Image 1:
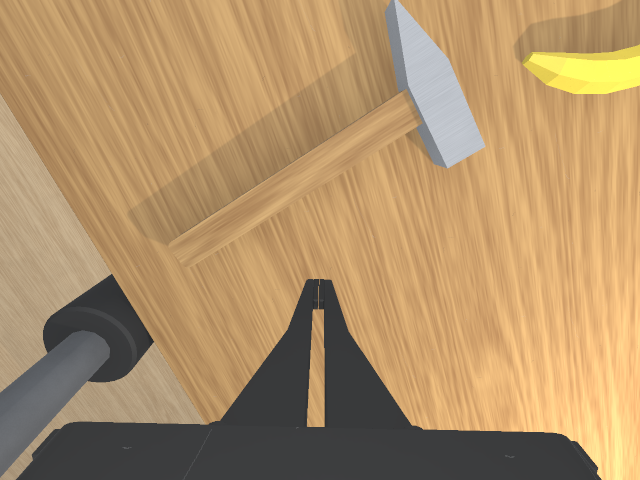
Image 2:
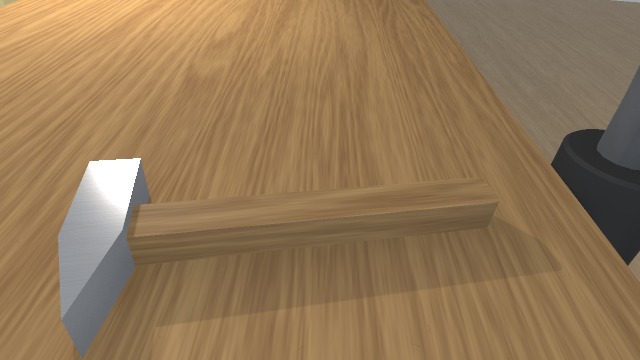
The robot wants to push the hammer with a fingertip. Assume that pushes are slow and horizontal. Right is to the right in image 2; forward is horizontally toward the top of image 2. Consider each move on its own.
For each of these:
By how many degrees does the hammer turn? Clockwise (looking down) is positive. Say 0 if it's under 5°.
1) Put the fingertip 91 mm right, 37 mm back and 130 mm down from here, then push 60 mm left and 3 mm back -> 0
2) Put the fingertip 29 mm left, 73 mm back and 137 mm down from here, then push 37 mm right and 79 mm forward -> -25
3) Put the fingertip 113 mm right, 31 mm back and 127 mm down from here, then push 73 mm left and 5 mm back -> 0
